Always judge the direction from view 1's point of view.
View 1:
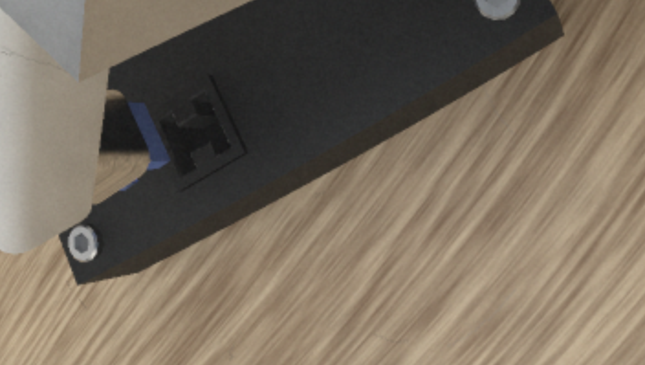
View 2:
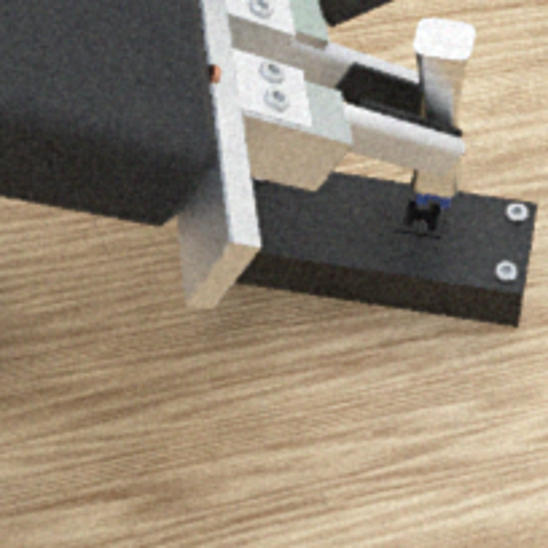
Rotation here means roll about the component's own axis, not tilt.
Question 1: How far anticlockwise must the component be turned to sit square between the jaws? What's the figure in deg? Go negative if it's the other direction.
+22
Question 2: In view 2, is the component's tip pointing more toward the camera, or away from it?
away
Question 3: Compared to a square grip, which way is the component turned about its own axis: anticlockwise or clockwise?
clockwise
